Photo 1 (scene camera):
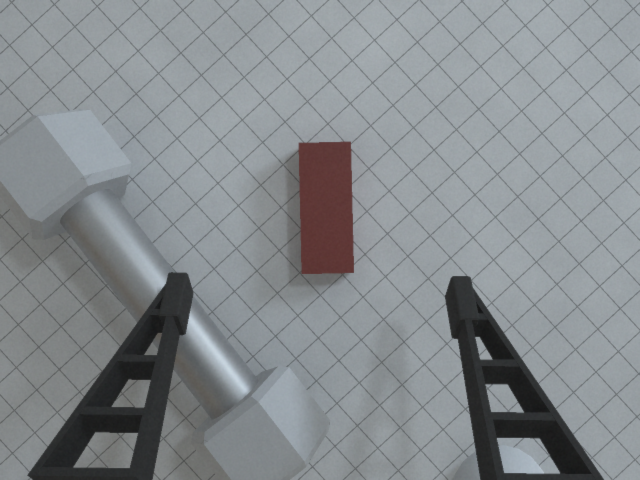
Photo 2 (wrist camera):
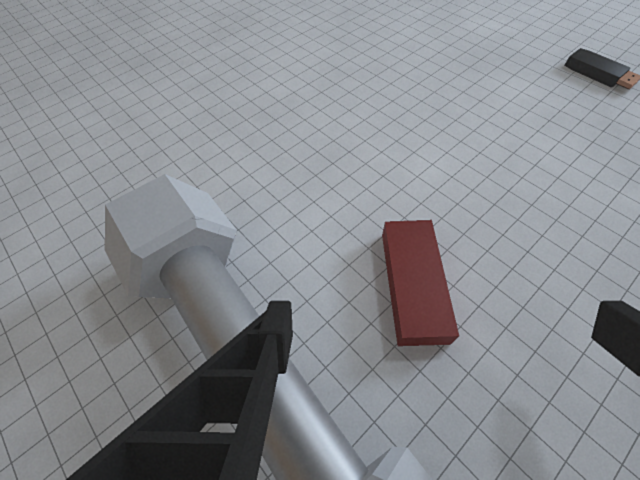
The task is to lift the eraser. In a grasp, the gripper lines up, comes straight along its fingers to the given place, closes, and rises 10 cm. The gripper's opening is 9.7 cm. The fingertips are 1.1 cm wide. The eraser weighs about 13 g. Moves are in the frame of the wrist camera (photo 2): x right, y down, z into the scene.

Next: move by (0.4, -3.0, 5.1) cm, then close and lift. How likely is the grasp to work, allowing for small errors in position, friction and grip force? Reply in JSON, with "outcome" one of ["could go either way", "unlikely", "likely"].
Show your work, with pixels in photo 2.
Open fingertips: (310, 232) and (518, 231)
Their height above the table: 1.3 cm
Way in: clear.
The fingers overlap it by 0.6 cm from their tips.
Width at the pads: 2.2 cm
Once gripped, the pads press on it head-on.
Weight: about 13 g
Center of mass: (415, 279)
The pads can hold that.
Answer: {"outcome": "likely"}

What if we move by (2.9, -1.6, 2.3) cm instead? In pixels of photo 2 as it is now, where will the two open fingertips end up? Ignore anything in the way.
(368, 265) and (620, 265)

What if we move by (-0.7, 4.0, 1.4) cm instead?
(276, 420) and (545, 423)
